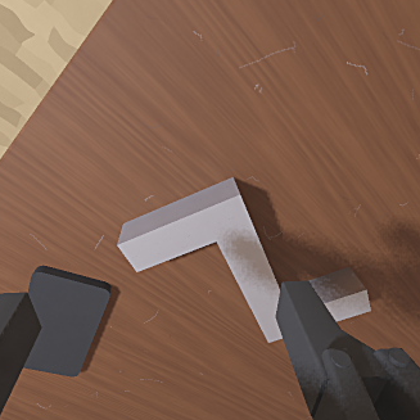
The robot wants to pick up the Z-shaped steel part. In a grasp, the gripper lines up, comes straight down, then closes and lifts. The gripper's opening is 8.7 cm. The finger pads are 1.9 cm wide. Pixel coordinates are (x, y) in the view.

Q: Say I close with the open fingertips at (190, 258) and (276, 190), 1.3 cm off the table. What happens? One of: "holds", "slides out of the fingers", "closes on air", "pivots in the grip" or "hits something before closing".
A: pivots in the grip
